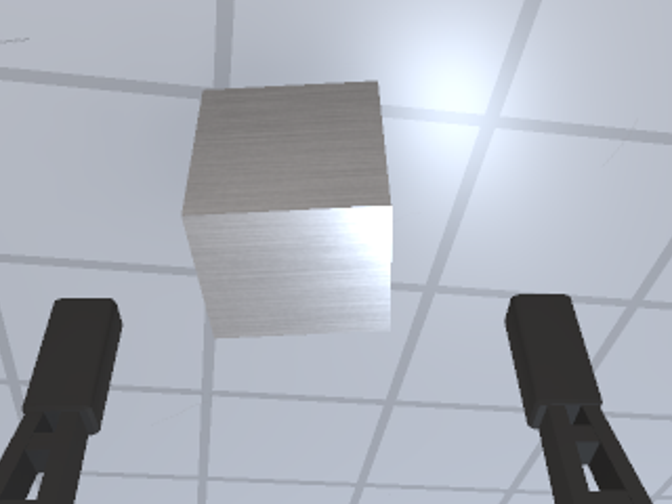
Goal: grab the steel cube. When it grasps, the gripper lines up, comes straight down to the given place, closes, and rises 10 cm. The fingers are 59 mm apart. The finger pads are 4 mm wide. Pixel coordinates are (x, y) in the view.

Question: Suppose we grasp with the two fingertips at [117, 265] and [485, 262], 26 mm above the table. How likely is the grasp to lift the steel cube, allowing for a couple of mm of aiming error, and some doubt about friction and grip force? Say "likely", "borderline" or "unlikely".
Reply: likely
